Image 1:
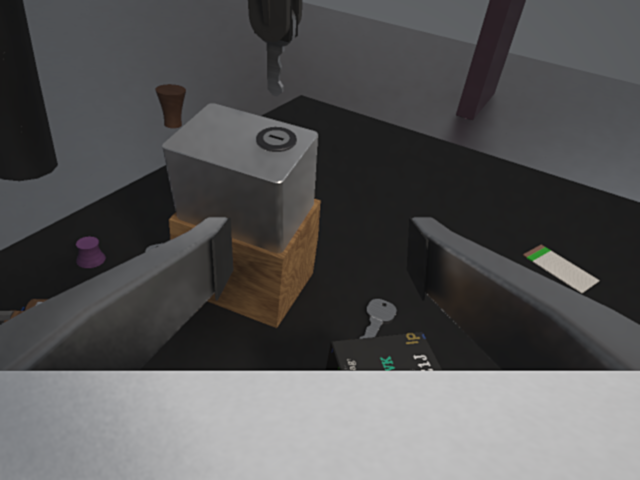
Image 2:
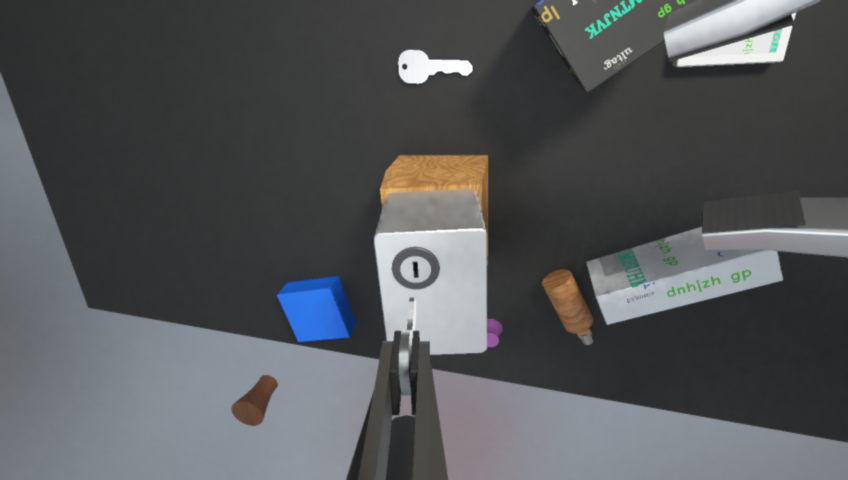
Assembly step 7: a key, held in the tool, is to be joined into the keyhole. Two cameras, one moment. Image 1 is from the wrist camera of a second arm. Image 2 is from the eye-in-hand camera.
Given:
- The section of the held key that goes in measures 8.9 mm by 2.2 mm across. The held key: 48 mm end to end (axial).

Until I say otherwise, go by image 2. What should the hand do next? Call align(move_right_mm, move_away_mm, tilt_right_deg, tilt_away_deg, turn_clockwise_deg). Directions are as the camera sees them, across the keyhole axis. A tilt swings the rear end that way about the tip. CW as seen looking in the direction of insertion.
align(0.0, 0.0, 1, 0, 0)
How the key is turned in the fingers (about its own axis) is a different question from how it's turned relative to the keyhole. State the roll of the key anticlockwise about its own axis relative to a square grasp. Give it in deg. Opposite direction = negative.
3
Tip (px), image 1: (275, 95)
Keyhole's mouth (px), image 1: (276, 137)
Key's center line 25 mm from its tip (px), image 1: (275, 49)
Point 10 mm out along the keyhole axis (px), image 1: (276, 122)
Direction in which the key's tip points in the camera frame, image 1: [-0.06, 0.70, 0.71]
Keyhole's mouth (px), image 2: (415, 269)
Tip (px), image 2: (413, 301)
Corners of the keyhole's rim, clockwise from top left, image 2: (412, 261), (417, 261), (418, 277), (413, 277)
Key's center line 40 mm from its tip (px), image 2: (406, 367)
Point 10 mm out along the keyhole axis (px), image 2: (414, 280)
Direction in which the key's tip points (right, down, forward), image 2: [0.01, -0.45, 0.89]
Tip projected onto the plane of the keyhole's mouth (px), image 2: (415, 269)
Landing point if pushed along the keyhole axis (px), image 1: (276, 137)
